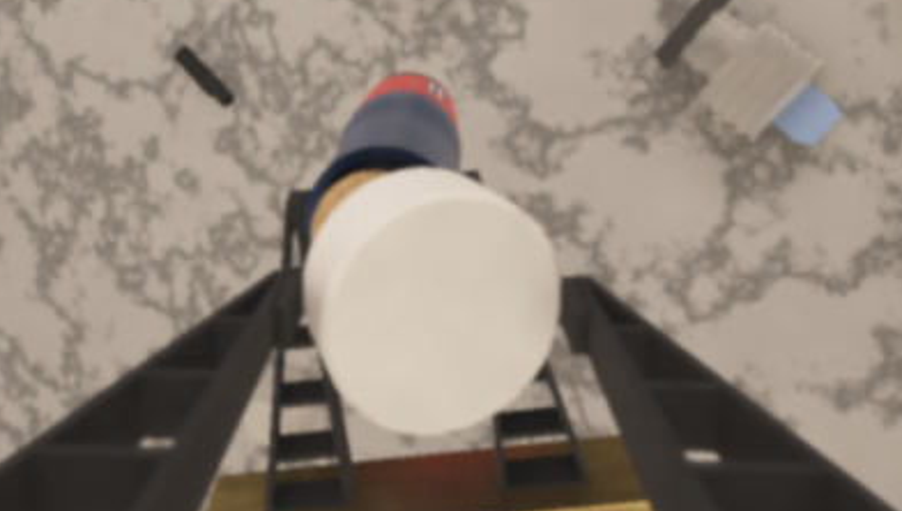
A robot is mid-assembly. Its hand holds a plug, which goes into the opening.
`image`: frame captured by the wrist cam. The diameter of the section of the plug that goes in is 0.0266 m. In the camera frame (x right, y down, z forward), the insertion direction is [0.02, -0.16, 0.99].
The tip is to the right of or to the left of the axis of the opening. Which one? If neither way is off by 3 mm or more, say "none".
none
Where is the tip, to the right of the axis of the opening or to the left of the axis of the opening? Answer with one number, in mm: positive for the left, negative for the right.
2.1
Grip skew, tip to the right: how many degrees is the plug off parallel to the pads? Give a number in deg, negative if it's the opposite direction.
-20
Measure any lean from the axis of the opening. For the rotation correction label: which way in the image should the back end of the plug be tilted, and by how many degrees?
Left, 19°
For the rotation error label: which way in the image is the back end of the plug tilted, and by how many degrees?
Right, 19°
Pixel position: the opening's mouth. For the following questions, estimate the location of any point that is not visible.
(382, 222)
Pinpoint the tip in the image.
(370, 229)
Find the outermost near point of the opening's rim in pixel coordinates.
(400, 159)
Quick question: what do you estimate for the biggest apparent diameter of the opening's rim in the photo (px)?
134 px
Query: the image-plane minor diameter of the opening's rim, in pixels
129 px
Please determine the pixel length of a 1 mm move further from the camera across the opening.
4.7
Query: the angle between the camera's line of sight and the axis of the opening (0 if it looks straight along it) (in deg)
16°
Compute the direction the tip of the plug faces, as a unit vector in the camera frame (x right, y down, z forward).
[-0.32, -0.17, 0.93]
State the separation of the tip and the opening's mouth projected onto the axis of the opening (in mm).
6.4 mm
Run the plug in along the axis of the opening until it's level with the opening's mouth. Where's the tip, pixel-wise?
(372, 220)
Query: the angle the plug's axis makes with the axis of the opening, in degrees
20°
